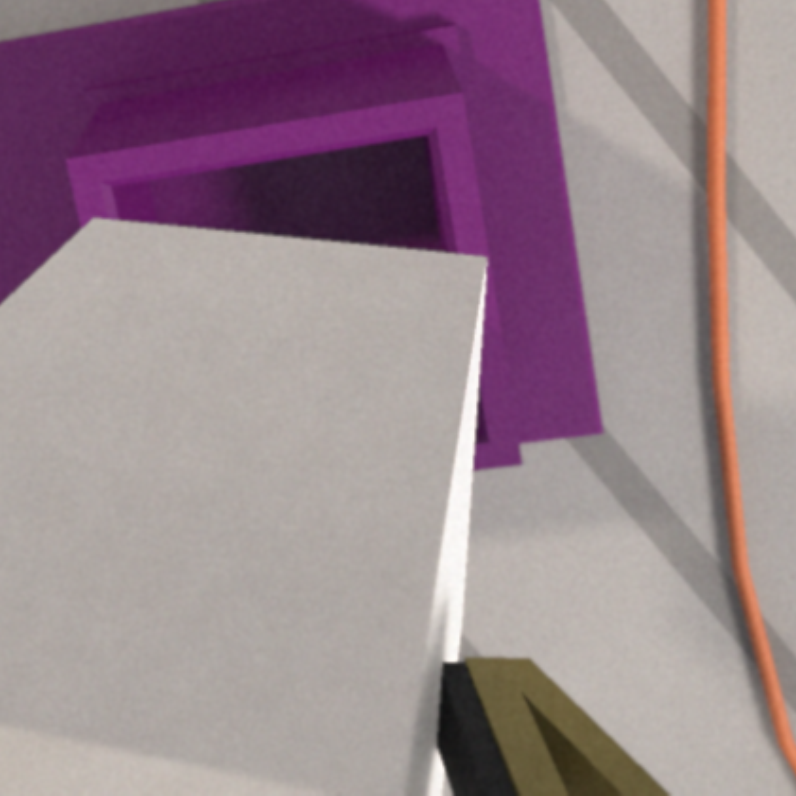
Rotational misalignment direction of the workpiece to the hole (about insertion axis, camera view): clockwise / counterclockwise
clockwise
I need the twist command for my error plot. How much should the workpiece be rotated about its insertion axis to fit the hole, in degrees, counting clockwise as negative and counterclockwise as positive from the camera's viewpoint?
12°
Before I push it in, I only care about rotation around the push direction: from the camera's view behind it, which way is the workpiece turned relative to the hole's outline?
Clockwise
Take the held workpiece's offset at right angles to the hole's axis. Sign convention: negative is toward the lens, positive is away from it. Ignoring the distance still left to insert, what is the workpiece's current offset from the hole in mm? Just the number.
-4.4
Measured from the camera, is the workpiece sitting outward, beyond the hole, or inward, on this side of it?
Inward
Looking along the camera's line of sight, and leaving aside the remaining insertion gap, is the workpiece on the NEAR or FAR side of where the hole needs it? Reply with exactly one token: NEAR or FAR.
NEAR
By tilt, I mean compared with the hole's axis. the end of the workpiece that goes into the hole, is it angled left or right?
right
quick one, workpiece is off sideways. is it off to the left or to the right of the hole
to the left
